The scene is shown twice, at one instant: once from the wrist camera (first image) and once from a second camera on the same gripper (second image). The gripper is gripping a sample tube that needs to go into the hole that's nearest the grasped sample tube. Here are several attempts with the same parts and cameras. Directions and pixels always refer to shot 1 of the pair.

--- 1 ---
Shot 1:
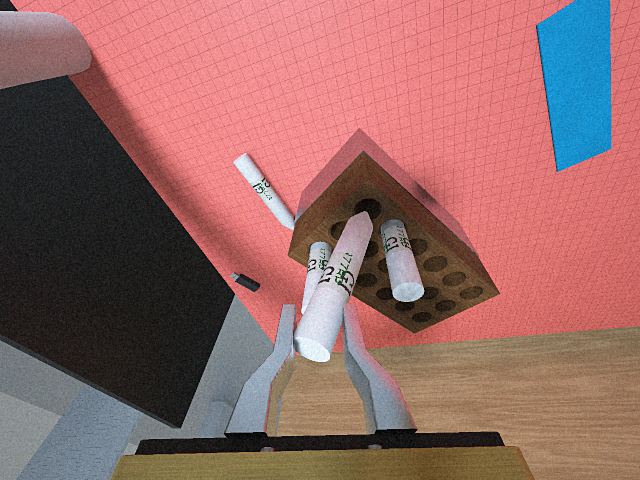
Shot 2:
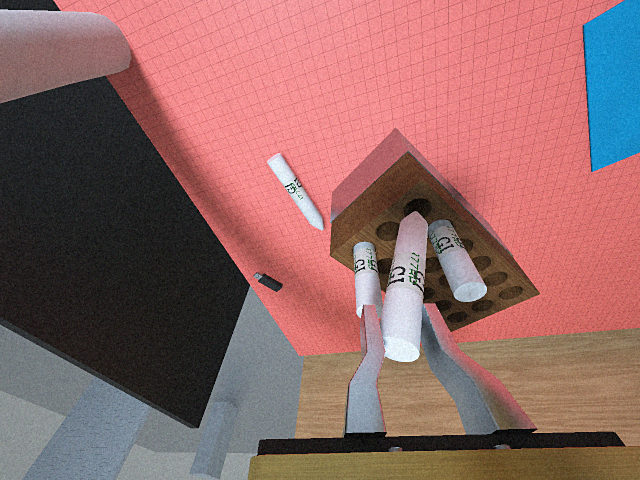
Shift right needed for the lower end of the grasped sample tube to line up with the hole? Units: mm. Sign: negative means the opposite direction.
3
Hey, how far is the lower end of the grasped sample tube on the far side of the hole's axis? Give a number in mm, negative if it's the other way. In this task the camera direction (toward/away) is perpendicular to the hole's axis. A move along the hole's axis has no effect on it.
0
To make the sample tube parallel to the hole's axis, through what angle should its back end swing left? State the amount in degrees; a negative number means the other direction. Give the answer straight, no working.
-16
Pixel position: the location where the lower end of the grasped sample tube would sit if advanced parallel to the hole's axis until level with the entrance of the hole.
[364, 212]
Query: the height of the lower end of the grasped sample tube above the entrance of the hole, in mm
3 mm

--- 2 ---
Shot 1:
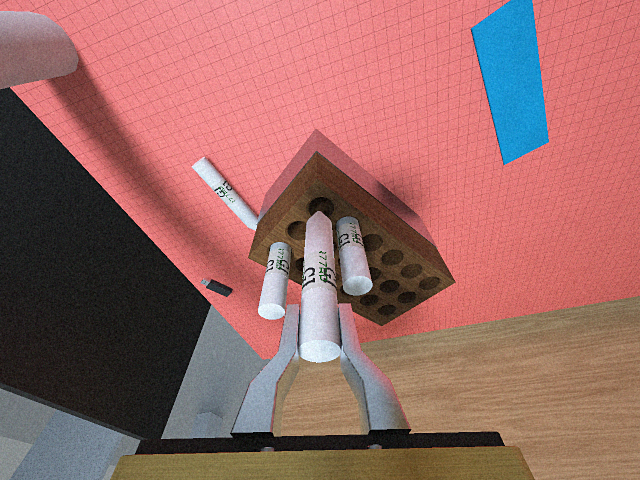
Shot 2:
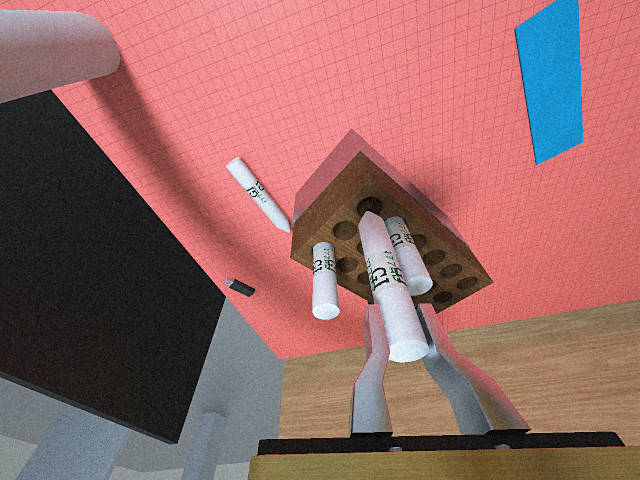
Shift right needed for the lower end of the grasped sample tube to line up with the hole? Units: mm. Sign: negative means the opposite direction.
2
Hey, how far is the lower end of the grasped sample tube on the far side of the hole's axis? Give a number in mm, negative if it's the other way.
3
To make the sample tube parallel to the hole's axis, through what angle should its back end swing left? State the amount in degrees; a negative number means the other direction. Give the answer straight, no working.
-1
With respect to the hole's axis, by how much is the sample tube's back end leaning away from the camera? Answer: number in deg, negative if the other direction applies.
-1
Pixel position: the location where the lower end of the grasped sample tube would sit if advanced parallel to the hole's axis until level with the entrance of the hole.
[319, 212]
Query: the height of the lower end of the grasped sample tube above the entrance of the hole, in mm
1 mm

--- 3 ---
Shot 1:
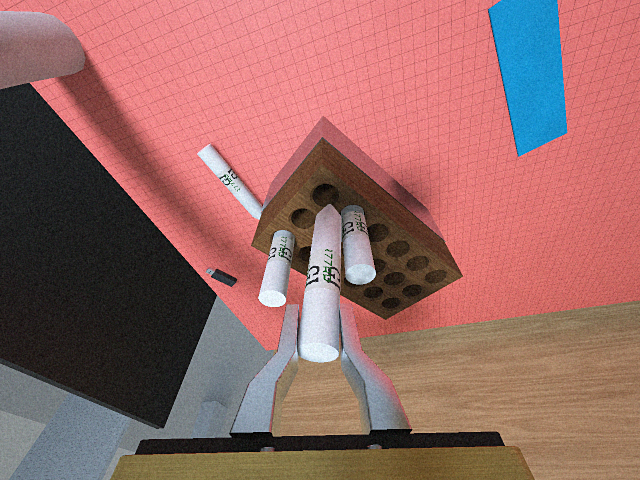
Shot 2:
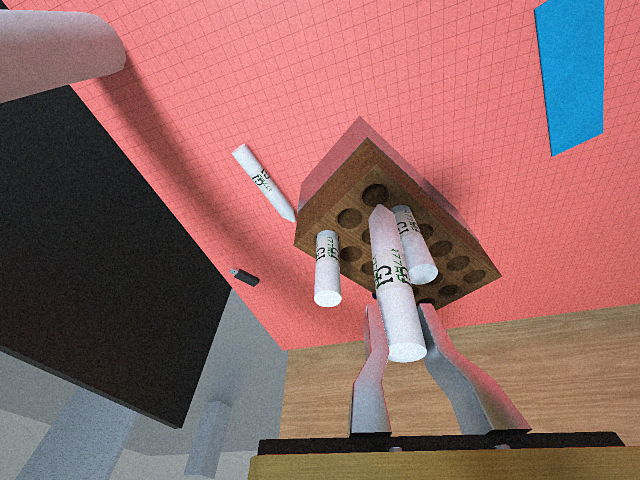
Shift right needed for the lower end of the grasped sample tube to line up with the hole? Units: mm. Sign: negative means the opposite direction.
-3
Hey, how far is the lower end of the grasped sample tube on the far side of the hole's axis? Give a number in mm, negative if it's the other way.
7
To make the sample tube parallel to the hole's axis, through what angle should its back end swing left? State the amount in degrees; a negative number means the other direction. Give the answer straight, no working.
-3
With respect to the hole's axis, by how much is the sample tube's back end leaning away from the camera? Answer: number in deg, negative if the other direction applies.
2
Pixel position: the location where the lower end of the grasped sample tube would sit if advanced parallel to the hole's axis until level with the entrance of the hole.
[329, 204]
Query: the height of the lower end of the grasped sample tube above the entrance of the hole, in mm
4 mm
